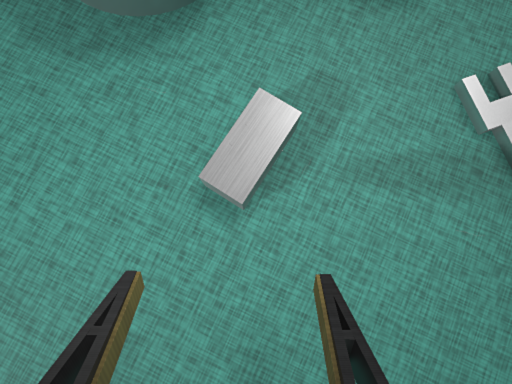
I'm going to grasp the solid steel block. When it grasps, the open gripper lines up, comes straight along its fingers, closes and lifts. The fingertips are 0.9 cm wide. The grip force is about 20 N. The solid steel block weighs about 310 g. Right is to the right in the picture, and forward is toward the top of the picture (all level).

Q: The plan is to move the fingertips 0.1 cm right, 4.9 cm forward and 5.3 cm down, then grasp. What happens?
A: It's held firmly, and lifts cleanly.

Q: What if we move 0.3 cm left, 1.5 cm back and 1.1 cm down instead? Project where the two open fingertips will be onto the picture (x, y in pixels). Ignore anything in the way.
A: (142, 313) and (303, 316)

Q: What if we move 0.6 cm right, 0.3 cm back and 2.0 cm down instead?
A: (171, 282) and (319, 285)

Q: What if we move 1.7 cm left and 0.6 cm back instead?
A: (97, 293) and (269, 296)

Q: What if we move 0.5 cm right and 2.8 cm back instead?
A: (151, 357) and (330, 360)
